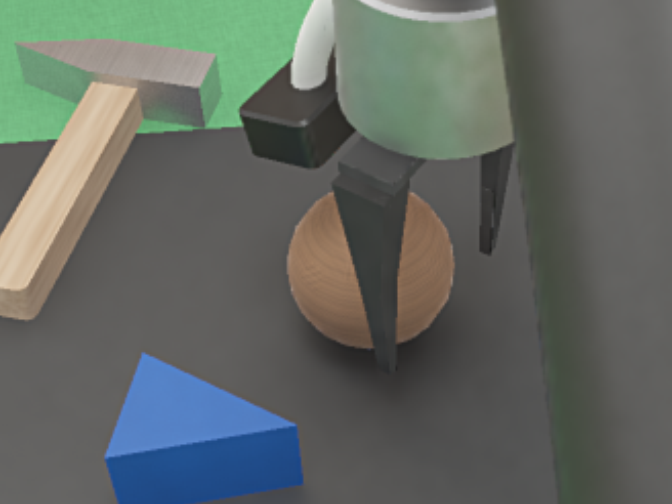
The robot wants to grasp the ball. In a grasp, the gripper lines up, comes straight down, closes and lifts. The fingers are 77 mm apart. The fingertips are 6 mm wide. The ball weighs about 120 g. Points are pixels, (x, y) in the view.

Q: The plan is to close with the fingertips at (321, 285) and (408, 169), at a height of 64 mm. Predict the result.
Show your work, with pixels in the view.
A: Way in: clear.
The fingers overlap it by 10 mm from their tips.
They meet a corner or a slope.
That's too steep for friction to hold.
Answer: It slips out of the fingers as they lift.
